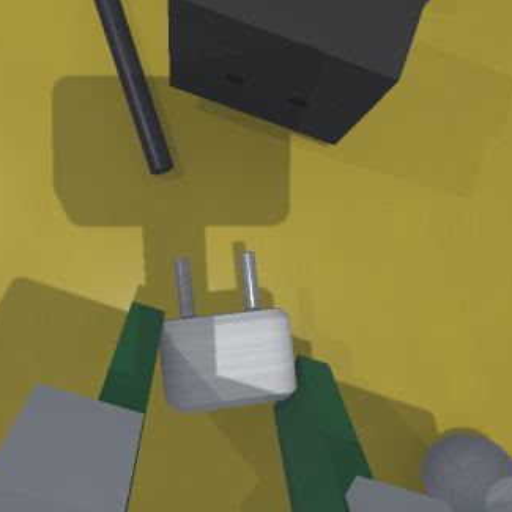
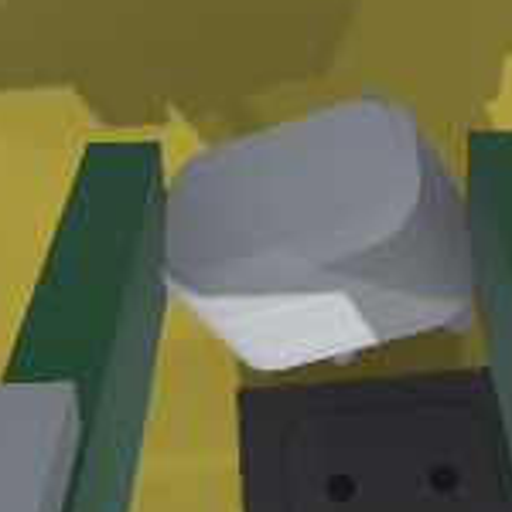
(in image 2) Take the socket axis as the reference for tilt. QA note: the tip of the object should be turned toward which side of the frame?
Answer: Left

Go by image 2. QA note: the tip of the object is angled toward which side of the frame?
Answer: Right

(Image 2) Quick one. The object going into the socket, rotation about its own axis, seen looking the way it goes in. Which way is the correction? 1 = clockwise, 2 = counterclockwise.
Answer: 2

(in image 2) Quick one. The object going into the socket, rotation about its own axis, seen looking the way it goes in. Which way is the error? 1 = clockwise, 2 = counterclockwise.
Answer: 1

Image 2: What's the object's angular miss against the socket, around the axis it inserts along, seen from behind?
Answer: 4 degrees clockwise

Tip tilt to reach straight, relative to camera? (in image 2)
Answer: 4° toward the camera.

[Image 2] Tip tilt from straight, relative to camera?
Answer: 4° away from the camera.
